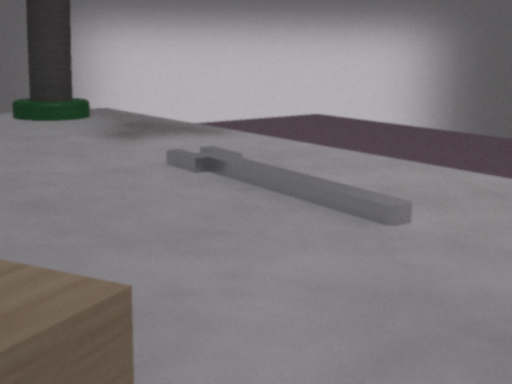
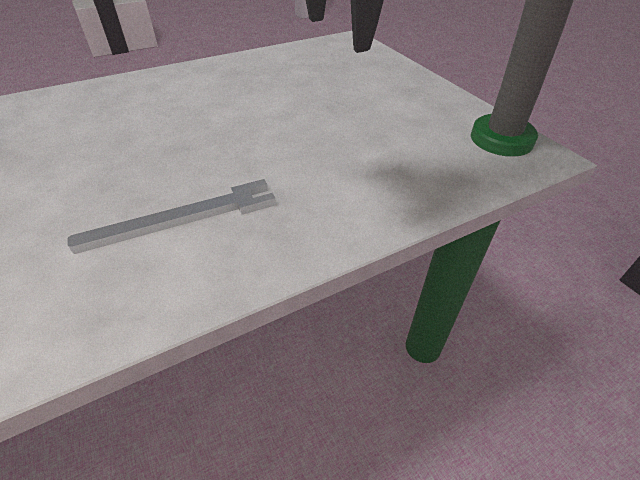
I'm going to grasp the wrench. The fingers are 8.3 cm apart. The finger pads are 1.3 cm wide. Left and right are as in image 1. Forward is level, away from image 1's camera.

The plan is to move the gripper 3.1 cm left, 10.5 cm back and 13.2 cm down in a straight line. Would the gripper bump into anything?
No
